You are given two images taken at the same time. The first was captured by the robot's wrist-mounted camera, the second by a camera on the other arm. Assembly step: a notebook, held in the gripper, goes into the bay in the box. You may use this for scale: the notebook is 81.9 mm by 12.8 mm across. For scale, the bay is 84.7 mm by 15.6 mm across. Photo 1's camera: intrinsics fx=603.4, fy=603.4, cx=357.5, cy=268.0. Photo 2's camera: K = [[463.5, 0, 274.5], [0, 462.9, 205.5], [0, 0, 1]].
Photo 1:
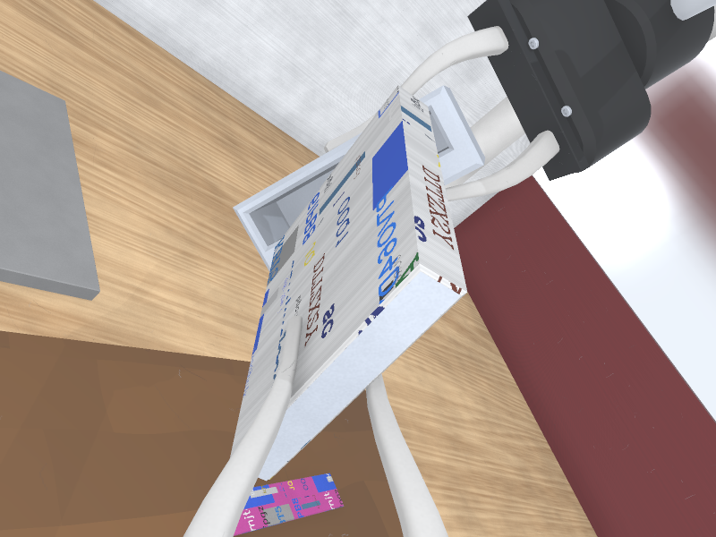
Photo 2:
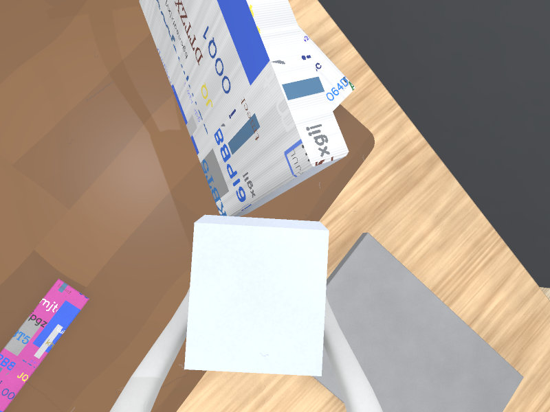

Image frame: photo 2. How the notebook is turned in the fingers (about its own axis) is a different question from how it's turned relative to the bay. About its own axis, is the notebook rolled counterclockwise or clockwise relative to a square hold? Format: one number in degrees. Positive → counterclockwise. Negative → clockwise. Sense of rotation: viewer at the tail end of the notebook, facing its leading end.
-31
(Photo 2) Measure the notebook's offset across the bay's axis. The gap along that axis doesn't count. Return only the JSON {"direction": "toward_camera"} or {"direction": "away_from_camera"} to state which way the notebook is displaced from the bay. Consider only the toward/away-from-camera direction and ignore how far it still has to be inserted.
{"direction": "toward_camera"}
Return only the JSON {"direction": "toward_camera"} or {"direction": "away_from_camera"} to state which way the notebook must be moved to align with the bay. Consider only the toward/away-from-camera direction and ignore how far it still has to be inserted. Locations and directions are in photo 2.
{"direction": "away_from_camera"}
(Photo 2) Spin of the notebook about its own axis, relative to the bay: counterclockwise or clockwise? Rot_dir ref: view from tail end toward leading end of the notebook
Counterclockwise
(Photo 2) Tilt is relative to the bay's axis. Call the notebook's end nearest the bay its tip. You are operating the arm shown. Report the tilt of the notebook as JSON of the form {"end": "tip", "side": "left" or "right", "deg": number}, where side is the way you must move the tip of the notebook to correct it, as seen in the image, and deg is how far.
{"end": "tip", "side": "left", "deg": 24}
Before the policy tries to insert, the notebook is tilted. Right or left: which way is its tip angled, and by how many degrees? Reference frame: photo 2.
Right, 24 degrees
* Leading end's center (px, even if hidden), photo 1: (345,181)
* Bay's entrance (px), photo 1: (343,182)
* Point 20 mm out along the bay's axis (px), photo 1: (330,189)
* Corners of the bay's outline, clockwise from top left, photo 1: (247,214), (429,110), (448,148), (266,247)
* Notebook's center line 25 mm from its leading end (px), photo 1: (343,216)
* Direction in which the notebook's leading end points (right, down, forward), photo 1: [0.01, -0.60, 0.80]
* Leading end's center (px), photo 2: (273,195)
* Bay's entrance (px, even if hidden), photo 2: (271,222)
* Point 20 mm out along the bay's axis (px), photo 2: (274,167)
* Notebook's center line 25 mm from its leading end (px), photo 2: (247,129)
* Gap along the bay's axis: 9.5 mm
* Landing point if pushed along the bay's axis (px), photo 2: (271,222)
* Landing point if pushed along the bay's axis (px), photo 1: (351,178)
